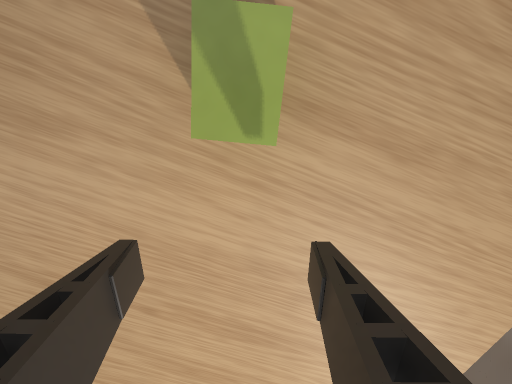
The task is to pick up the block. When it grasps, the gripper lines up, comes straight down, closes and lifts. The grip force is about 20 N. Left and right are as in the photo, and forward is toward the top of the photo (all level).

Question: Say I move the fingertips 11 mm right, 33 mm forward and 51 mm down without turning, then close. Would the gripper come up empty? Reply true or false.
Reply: false

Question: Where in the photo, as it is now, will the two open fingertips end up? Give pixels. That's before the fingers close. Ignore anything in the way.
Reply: [197, 125] and [321, 126]

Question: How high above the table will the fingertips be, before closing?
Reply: 15 mm
